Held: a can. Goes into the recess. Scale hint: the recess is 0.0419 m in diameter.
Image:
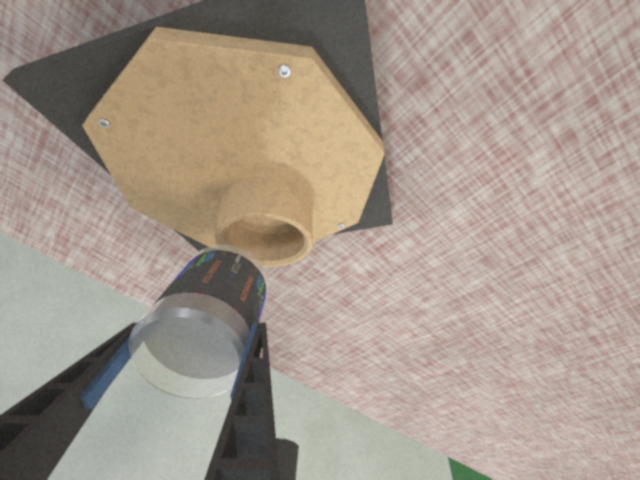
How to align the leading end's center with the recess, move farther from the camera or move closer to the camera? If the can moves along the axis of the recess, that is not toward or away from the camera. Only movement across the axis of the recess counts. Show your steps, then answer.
Leading end at (228, 279), recess at (264, 243)
Gap along the axis ≈ 19.0 mm
Pushed straight in, it lands at (233, 247)
Its miss has a component of 6.9 px farther from the camera
Scale that way ≈ 1.01 px/mm
Offset = 6.9 / 1.01 = 6.8 mm
So: closer
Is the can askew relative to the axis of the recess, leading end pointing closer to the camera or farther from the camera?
farther
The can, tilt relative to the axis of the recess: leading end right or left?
right
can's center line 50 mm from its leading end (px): (189, 353)
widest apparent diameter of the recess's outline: 82 px
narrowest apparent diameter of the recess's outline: 43 px
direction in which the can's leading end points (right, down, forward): [0.00, -0.39, 0.92]
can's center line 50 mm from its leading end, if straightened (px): (211, 391)
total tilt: 33 degrees
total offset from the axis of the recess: 16.9 mm
